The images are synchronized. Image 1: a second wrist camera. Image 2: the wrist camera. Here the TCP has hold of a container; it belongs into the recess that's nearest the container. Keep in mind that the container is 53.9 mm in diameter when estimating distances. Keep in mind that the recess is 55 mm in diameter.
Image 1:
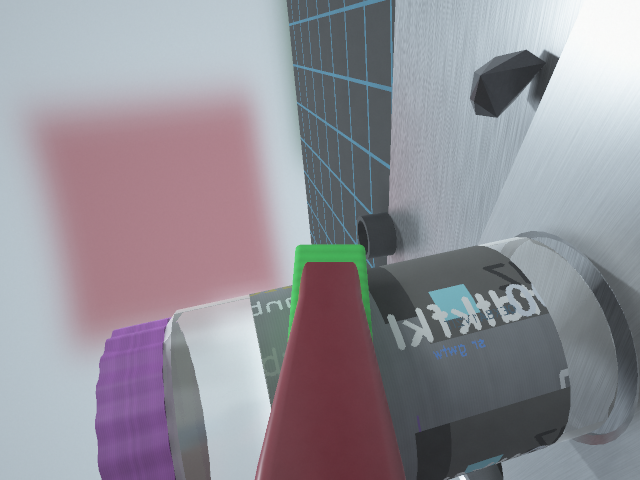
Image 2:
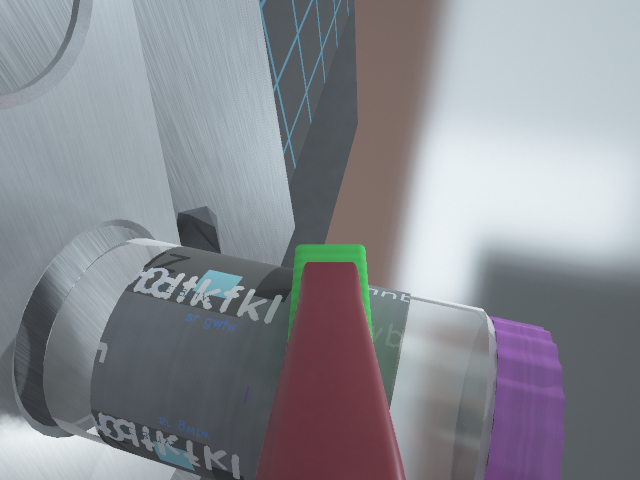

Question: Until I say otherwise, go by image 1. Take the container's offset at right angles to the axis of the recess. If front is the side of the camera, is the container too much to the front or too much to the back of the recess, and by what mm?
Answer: Too much to the front, 2.0 mm.
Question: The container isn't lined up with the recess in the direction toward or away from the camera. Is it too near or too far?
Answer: Too near
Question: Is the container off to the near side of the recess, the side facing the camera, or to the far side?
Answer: near
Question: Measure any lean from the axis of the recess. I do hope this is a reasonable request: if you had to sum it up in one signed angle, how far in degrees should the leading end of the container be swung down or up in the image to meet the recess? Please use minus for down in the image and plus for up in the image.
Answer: -2°
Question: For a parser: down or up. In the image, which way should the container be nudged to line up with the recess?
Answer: down
